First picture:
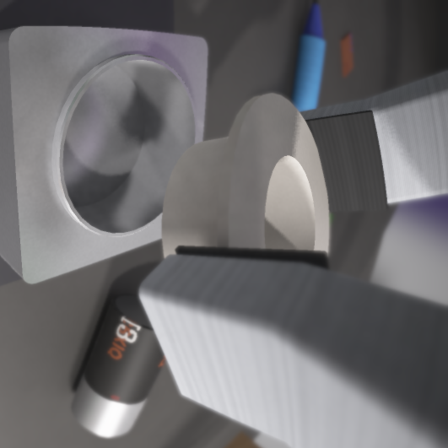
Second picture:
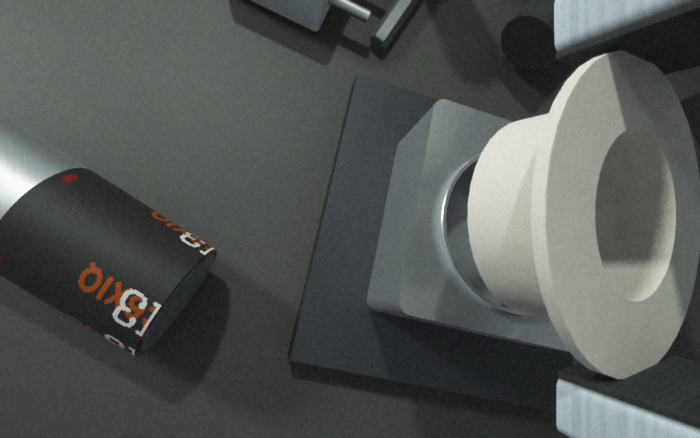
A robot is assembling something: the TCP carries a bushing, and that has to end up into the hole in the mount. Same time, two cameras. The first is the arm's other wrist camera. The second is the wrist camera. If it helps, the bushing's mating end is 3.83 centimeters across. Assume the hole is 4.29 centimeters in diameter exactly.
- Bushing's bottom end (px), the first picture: [217, 228]
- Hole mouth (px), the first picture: [138, 149]
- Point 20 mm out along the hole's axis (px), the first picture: [203, 172]
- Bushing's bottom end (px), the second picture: [533, 215]
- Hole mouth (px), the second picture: [521, 228]
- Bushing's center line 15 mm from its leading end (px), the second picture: [615, 215]
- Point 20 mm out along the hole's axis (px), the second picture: [580, 213]
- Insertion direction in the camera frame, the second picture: [-0.22, 0.19, 0.96]
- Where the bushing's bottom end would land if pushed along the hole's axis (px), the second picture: [475, 232]
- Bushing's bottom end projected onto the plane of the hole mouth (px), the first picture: [148, 196]
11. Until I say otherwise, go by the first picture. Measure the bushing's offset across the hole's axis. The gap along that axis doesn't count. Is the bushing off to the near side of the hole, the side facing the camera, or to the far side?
far
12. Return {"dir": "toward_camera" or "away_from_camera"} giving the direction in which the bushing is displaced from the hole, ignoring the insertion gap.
{"dir": "away_from_camera"}
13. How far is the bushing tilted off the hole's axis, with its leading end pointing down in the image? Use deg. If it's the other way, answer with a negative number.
21
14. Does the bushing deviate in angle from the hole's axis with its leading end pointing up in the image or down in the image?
Down
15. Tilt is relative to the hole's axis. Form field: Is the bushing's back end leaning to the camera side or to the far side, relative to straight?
The back end leans 4° to the camera side.
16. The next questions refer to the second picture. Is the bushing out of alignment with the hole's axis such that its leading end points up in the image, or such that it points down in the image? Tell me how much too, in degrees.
Up, 14 degrees
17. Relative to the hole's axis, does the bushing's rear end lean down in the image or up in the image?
Down
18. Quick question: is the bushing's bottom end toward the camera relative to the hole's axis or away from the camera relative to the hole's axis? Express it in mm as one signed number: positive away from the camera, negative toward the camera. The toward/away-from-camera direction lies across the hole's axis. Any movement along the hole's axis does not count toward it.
-13.5
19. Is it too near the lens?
Yes
